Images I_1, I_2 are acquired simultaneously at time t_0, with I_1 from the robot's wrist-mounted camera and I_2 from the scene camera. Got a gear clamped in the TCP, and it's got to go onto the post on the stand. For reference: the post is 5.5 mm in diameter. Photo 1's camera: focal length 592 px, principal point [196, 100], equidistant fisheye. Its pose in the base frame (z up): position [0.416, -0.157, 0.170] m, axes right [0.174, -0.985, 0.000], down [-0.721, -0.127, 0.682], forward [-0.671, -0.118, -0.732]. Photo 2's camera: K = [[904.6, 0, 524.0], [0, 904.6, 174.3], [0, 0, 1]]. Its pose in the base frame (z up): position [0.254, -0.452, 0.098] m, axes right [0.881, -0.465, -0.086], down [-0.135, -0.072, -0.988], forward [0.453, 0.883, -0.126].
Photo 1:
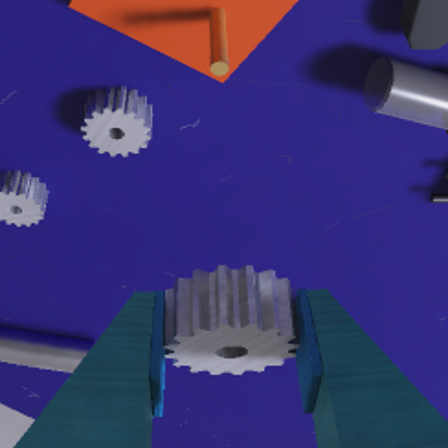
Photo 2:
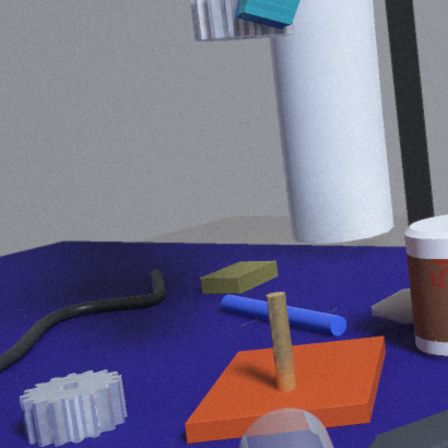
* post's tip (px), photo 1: [219, 68]
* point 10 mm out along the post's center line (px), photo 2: [271, 261]
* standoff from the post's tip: 75.6 mm
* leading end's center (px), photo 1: [229, 297]
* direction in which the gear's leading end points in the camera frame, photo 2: [0.08, 0.99, 0.13]
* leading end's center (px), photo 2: [245, 37]

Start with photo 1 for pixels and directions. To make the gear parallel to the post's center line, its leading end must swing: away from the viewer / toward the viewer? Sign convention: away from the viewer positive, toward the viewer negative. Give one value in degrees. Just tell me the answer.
0
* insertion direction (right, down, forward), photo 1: [0.00, -0.68, 0.73]
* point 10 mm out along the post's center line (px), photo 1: [220, 91]
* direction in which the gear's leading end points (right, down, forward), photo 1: [0.00, -0.68, 0.73]
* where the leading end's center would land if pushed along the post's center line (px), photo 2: [277, 294]
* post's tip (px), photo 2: [275, 294]
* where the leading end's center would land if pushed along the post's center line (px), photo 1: [220, 67]

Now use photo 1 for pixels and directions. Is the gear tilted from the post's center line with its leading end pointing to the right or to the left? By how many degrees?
0°
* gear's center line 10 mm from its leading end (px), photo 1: [231, 339]
